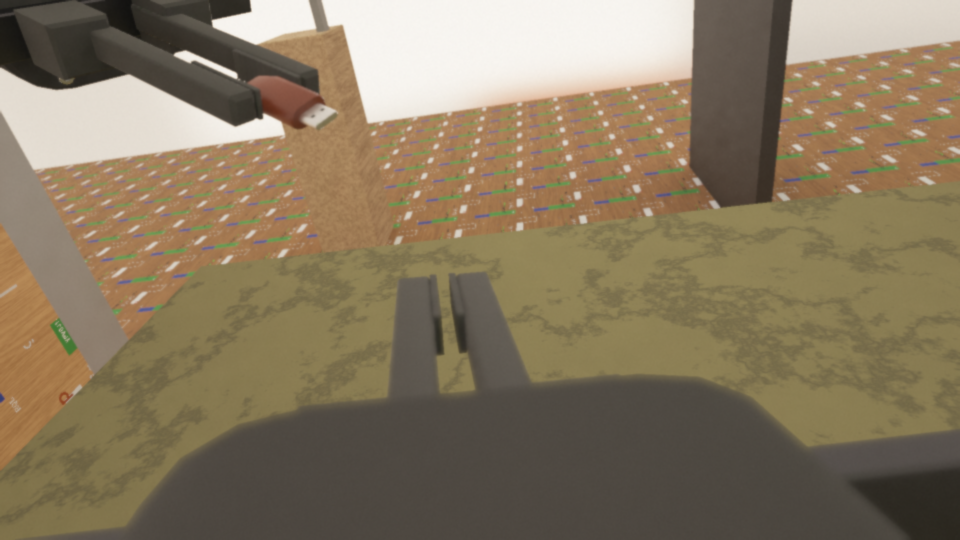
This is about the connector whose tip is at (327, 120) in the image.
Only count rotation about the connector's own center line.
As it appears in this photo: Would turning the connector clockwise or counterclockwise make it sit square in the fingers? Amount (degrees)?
Clockwise, 13.8°
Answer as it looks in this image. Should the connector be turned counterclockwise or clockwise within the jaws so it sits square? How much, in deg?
Clockwise, 13.8°
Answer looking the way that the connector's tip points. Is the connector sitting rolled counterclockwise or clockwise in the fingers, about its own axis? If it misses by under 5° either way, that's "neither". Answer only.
Clockwise
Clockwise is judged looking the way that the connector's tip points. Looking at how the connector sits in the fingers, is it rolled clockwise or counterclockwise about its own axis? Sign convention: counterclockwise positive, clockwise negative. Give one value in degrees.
-13.8
